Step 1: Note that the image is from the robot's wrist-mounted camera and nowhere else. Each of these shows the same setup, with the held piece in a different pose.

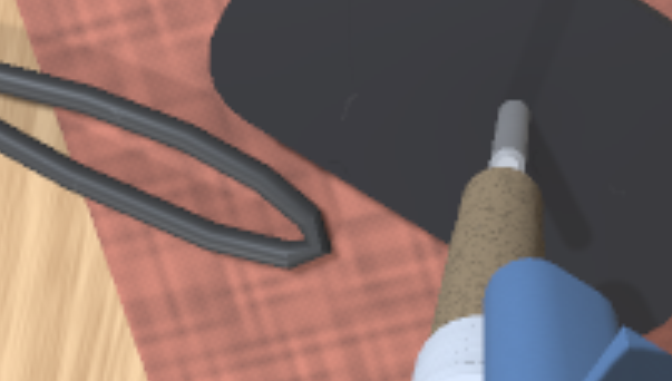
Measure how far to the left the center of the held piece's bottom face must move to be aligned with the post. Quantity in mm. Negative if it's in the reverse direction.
0.0
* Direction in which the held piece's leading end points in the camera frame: [0.04, -0.30, 0.95]

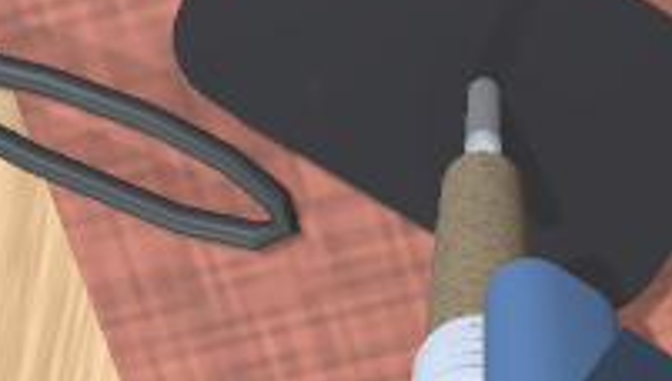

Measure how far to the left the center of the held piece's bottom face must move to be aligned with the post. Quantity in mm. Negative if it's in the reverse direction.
0.0
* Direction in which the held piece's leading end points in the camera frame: [0.00, -0.33, 0.94]

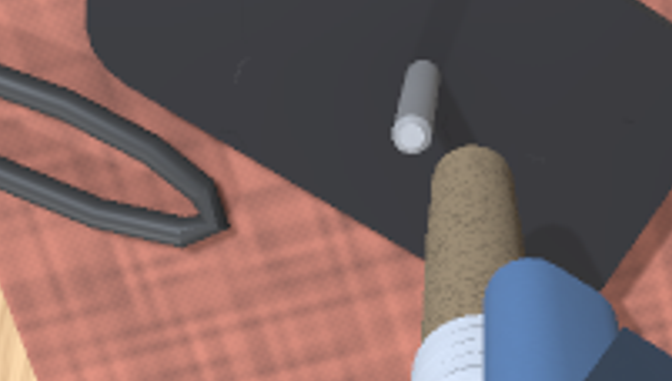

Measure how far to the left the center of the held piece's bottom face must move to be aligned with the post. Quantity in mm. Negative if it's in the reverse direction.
8.5
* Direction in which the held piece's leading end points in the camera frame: [-0.02, -0.34, 0.94]

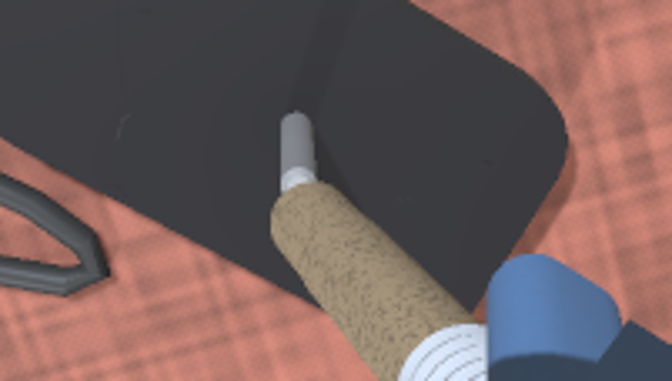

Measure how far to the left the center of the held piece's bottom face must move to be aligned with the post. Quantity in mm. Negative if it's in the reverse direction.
1.3
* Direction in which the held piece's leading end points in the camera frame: [-0.33, -0.28, 0.90]

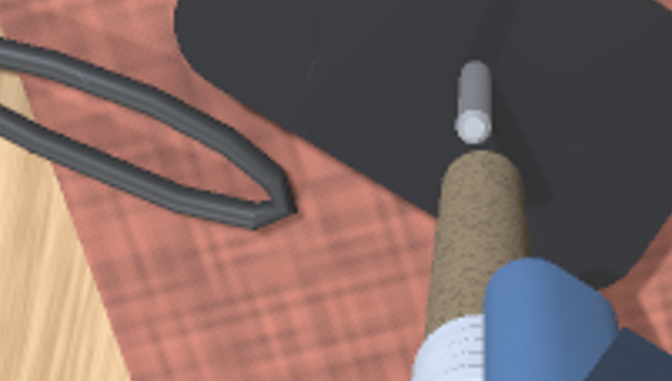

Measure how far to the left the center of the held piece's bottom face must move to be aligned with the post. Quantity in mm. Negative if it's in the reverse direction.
1.4
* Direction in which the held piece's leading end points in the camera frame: [0.00, -0.33, 0.94]

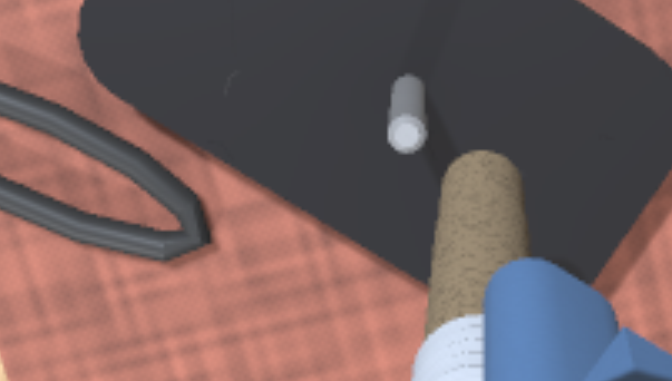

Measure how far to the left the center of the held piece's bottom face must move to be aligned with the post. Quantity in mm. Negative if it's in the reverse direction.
9.7
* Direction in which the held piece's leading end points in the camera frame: [0.00, -0.33, 0.94]

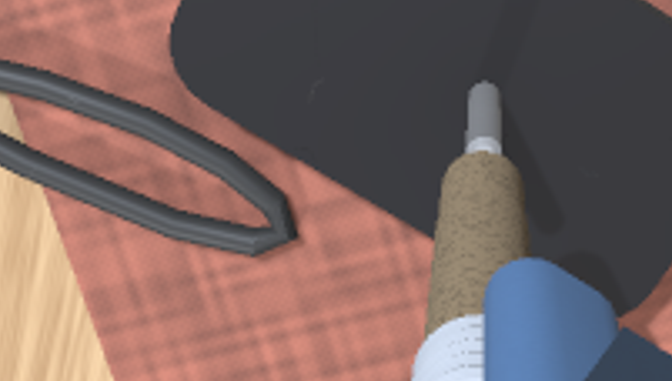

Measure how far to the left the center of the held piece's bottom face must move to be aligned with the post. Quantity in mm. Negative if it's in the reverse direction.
-0.1
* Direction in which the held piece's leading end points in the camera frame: [0.00, -0.33, 0.94]

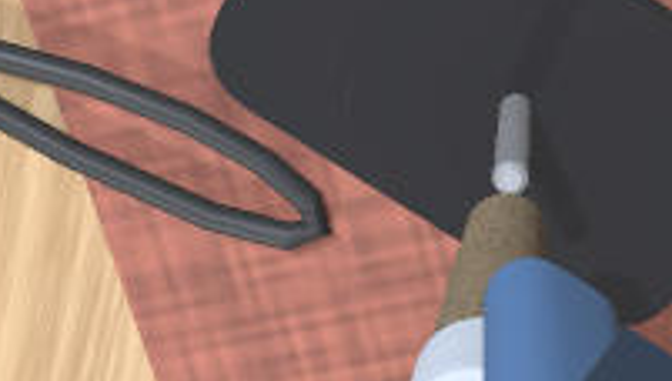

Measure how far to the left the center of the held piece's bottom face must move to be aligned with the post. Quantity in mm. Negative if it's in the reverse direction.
0.0
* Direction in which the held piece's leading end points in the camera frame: [0.05, -0.25, 0.97]
